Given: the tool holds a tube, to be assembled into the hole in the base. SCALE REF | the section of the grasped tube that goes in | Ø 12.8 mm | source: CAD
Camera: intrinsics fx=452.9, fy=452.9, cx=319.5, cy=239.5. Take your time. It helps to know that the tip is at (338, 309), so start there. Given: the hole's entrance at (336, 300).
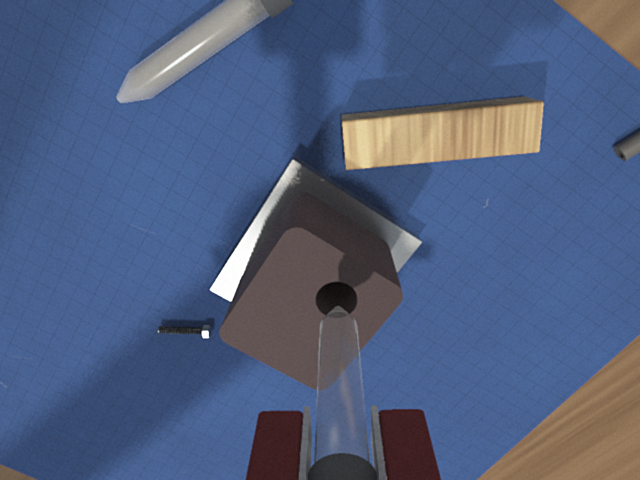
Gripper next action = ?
It's lined up and straight, so guide it straight in.
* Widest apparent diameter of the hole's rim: 42 px
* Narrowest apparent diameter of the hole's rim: 36 px
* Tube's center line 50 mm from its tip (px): (340, 412)
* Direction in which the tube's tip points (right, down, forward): [0.02, -0.39, 0.92]
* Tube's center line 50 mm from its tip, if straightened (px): (340, 412)
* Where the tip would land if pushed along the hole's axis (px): (337, 300)
